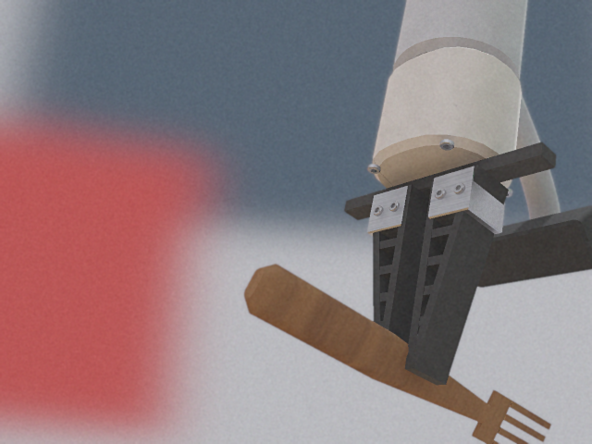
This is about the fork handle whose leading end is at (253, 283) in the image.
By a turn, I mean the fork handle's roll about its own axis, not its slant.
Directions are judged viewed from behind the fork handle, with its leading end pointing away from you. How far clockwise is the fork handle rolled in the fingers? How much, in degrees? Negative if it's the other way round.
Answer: -22
